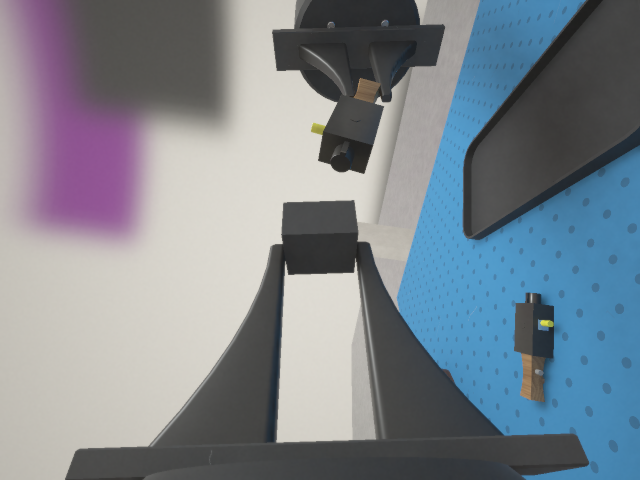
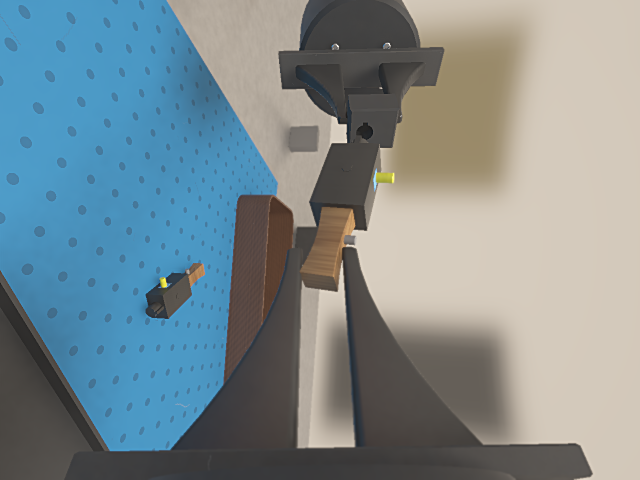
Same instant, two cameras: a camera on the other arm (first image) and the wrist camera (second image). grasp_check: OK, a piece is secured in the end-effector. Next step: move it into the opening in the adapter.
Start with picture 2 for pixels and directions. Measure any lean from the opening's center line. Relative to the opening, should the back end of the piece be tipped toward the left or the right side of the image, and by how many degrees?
Toward the right side, 16 degrees

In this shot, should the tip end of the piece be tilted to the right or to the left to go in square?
It should be tilted to the left.

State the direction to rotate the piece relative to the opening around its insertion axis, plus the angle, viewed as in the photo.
clockwise, 10°

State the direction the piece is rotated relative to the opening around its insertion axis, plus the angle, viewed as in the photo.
counterclockwise, 10°

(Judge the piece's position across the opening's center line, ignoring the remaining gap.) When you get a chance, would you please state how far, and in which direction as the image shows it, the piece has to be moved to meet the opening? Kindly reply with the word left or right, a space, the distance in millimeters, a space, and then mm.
right 3.1 mm

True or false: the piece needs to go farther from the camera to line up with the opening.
True

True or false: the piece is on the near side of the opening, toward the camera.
True

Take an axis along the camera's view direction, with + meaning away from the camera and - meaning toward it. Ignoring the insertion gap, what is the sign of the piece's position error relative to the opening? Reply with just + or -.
-
